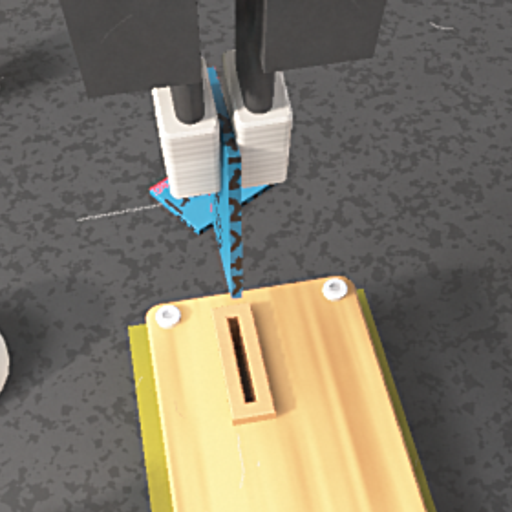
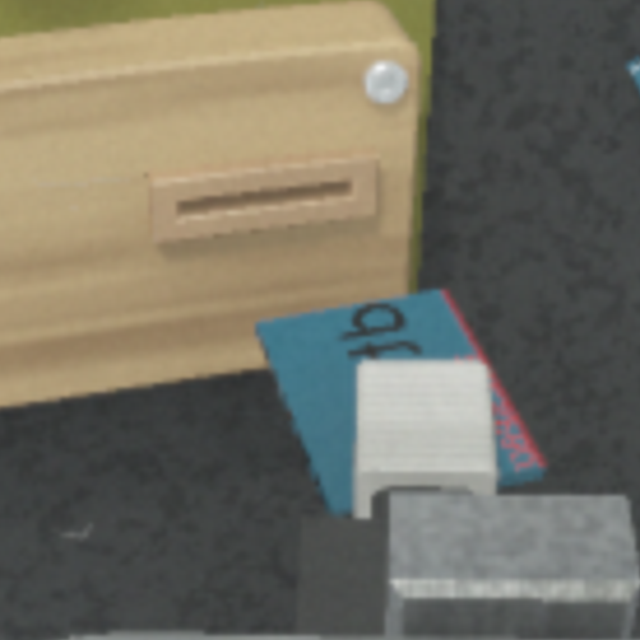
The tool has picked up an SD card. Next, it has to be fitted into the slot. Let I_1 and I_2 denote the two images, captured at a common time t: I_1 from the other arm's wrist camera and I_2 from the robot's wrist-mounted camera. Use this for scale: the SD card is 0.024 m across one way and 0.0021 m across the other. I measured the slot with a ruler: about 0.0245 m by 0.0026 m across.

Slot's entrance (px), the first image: (241, 357)
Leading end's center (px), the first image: (225, 255)
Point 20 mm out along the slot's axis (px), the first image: (236, 301)
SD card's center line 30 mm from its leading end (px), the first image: (221, 120)
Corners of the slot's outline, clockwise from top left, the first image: (227, 316), (238, 315), (256, 400), (245, 402)
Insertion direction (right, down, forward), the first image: [0.01, 0.48, 0.88]
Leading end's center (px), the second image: (351, 310)
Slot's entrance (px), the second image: (266, 199)
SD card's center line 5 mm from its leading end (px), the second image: (364, 335)
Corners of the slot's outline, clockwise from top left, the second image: (178, 202), (353, 181), (352, 197), (179, 219)
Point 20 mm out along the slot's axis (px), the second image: (298, 279)
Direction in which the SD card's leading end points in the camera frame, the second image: [-0.32, -0.68, 0.66]
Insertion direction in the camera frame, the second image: [-0.28, -0.65, 0.71]
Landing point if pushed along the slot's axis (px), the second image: (298, 190)
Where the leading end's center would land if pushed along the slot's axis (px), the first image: (234, 342)

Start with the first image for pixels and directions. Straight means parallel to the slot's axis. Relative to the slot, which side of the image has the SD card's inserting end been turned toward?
Left

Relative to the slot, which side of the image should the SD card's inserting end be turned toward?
Right

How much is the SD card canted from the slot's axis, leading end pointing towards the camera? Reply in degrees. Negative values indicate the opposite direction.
3

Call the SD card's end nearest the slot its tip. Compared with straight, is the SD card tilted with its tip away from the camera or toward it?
It's tilted with its tip toward the camera.

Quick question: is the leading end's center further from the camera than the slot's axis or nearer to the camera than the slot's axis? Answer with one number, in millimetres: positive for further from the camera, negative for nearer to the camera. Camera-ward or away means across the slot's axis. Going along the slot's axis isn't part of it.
4.4

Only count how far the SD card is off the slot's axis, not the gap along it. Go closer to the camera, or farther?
Closer.

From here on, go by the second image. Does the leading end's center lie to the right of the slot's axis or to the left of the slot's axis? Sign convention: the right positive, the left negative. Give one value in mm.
4.5

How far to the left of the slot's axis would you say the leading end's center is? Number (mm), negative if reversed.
-4.5
